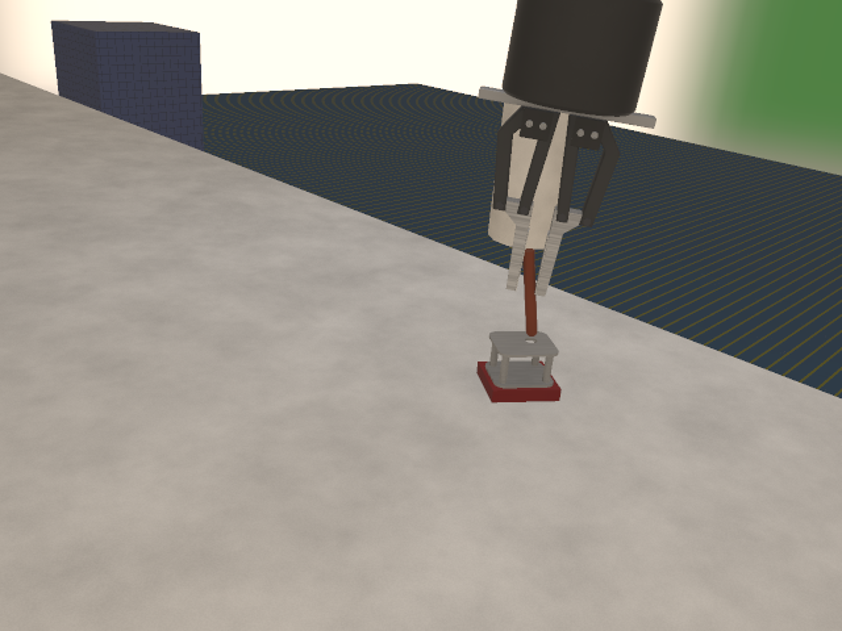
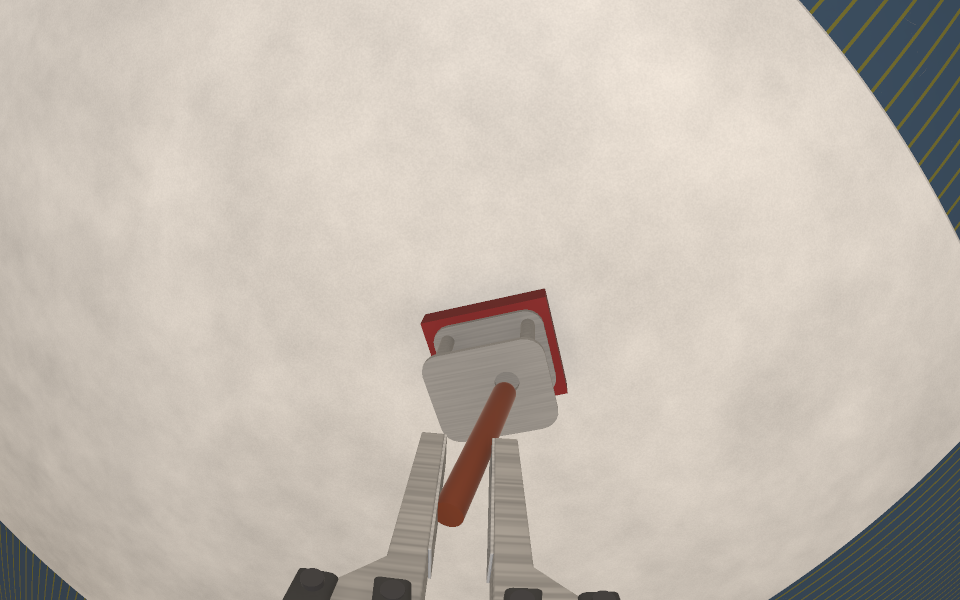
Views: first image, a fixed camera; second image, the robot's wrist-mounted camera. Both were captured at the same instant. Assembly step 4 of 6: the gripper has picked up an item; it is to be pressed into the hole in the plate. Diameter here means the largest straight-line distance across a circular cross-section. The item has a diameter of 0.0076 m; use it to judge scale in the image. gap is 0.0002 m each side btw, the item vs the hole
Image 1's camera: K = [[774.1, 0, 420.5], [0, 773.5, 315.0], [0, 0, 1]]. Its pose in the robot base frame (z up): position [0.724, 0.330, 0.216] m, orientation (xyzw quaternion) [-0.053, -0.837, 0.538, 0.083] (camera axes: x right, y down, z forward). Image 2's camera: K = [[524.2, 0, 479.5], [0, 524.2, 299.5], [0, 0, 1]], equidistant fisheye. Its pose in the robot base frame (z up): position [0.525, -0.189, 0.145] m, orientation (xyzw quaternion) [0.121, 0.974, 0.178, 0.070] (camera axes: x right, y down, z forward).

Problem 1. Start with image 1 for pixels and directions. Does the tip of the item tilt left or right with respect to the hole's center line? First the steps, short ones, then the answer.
Tip at [531, 336]
50 mm back along its center line: [529, 264]
If it were straight, that would be at [542, 265]
The difference has a component of 13.7 px left
At about 1.59 px/mm, that's 13.7 / 1.59 = 8.6 mm
Its rear end leans asin(8.6 / 50) = 10° that way, so its tip points right
Answer: right
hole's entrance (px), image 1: [531, 340]
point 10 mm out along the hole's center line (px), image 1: [533, 326]
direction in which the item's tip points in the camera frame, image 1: [0.09, 0.92, 0.38]
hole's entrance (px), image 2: [506, 382]
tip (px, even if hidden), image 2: [506, 388]
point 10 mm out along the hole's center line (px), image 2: [505, 399]
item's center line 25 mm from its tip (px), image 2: [486, 431]
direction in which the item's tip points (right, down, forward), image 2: [0.26, -0.34, 0.90]
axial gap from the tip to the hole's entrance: 3.2 mm
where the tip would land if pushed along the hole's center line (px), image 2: [507, 383]
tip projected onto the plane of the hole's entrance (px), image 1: [531, 340]
